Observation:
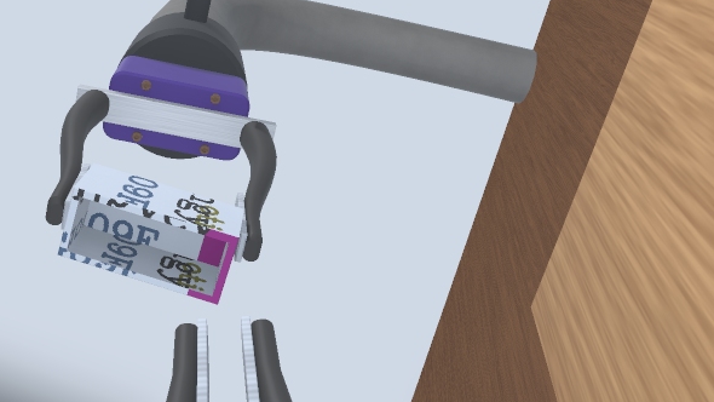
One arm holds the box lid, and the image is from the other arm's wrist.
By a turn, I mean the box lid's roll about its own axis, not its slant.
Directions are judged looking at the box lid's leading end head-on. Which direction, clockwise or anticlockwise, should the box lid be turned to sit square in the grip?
anticlockwise
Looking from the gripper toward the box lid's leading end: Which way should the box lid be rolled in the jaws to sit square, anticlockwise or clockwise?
clockwise
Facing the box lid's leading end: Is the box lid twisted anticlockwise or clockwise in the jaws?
clockwise
